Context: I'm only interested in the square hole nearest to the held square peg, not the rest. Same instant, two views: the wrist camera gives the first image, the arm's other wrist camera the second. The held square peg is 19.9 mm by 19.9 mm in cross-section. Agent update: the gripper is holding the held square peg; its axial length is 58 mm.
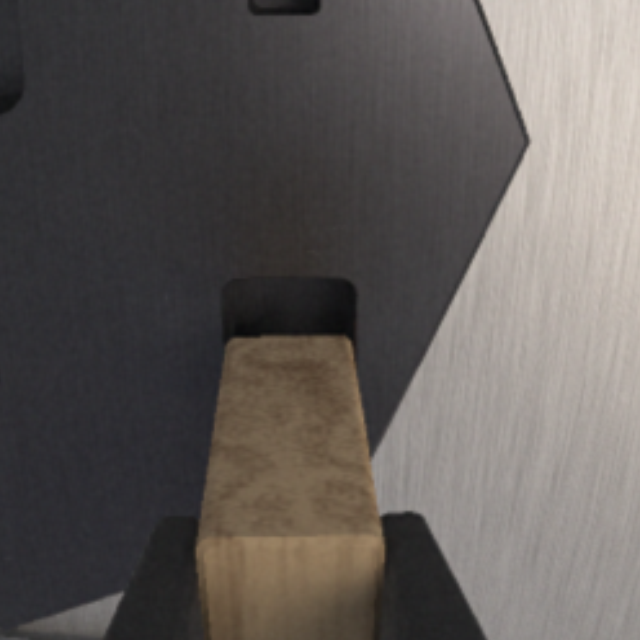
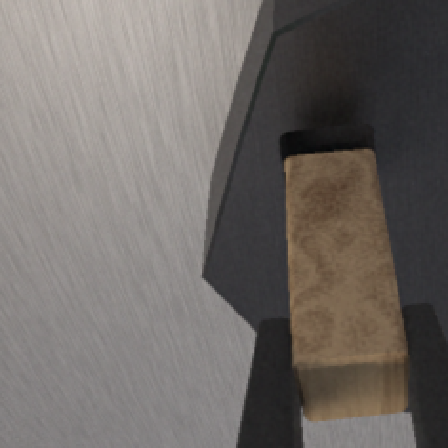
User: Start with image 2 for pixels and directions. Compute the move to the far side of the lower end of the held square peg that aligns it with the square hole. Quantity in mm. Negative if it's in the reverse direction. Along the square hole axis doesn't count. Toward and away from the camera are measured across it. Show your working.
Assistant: Image 2: tip at [332, 183], square hole at [329, 165]
Image 1: tip at [289, 391], square hole at [289, 340]
Let g be the gap along the axis, d the offset away from image 2's camera, and s the offset to the right in image 2
s ≈ 0.2 mm
In image 2 it looks 4.4 mm out along the axis: 0.6 g + 0.8 d = 4.4
In image 1 it looks 8.3 mm out along the axis: 0.4 g - 0.91 d + 0.02 s = 8.3
Solving: g = 12.3 mm, d = -3.7 mm
Answer: 3.7
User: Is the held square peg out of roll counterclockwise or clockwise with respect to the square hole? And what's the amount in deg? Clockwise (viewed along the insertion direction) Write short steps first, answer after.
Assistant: Across its tip, its midline runs from [293, 187] to [370, 179]
Matched to the square hole, that would run from [293, 187] to [370, 179]
So it's rolled about 0°
Answer: 0°
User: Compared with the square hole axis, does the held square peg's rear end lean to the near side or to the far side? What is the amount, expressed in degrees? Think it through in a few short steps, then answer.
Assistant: Tip at [332, 183]
50 mm back along its center line: [350, 358]
If it were straight, that would be at [350, 353]
The difference has a component of 5.1 px to the far side
At about 3.26 px/mm, that's 5.1 / 3.26 = 1.6 mm
Its rear end leans asin(1.6 / 50) = 2° that way, so its tip points to the near side
Answer: 2° to the far side
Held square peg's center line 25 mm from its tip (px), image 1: [290, 468]
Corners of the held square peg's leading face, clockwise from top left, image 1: [231, 341], [345, 339], [344, 439], [236, 441]
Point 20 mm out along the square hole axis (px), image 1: [290, 393]
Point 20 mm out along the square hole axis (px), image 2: [334, 216]
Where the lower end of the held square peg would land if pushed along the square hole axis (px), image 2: [328, 153]
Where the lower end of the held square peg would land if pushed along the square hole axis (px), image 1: [289, 359]
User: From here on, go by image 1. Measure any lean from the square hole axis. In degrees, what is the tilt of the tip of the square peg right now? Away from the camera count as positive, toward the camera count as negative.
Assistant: +2°
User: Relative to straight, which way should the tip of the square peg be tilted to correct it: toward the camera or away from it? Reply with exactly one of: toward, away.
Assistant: toward
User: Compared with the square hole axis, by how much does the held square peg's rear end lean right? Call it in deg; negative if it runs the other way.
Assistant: 0
